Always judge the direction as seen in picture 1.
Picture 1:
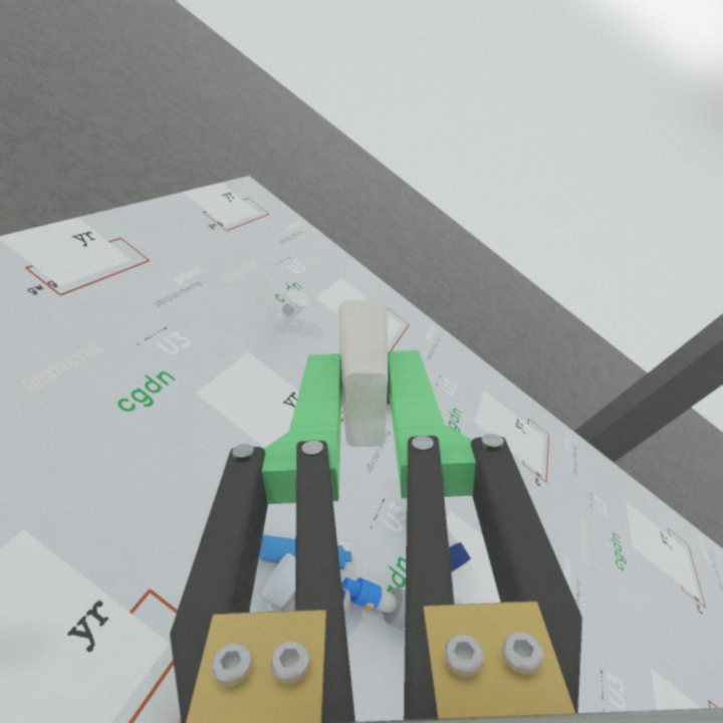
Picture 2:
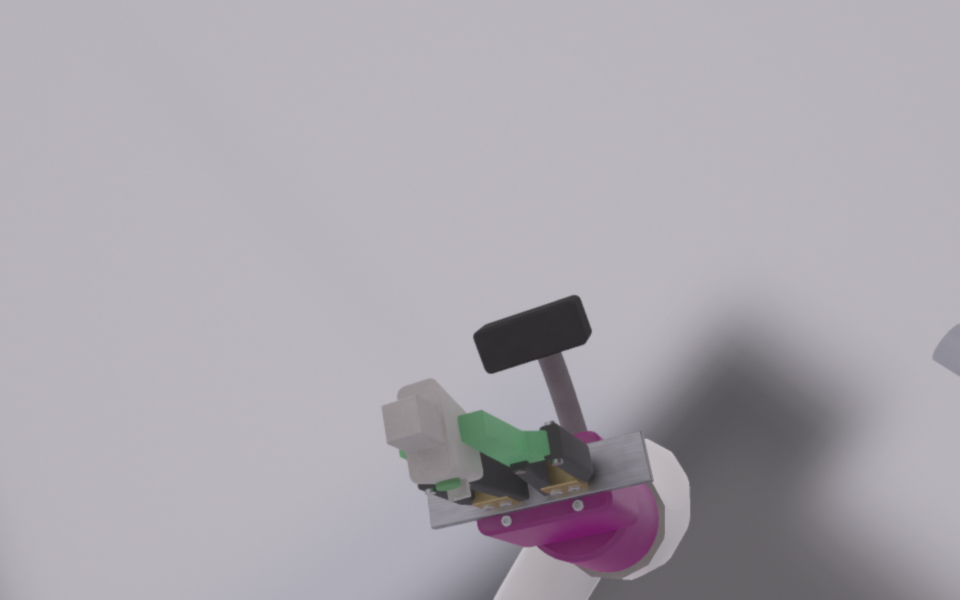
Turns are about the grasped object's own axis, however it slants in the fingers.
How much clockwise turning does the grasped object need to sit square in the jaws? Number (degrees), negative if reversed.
-3
